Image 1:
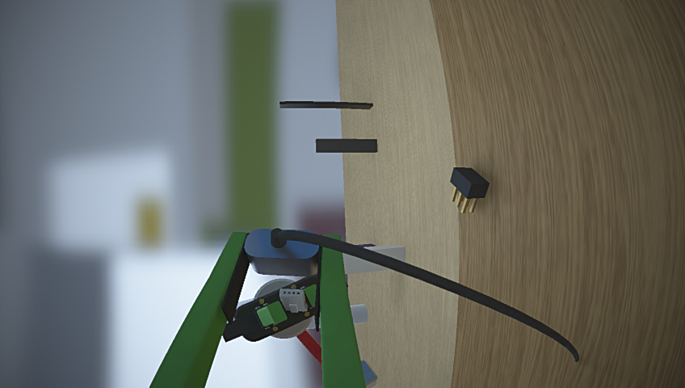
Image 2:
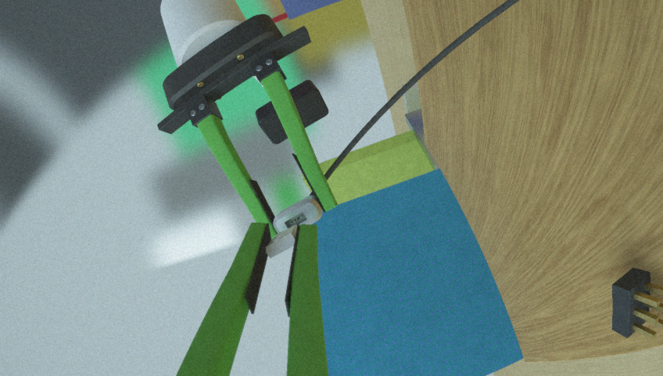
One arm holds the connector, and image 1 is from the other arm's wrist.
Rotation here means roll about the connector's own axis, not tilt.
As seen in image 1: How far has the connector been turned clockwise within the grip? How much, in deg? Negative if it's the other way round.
+31
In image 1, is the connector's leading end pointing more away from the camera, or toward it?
Toward
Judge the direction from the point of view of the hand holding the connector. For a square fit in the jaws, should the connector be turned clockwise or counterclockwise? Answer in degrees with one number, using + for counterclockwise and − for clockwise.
-31
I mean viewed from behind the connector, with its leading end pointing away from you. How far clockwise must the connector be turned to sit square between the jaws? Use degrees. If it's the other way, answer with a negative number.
+31
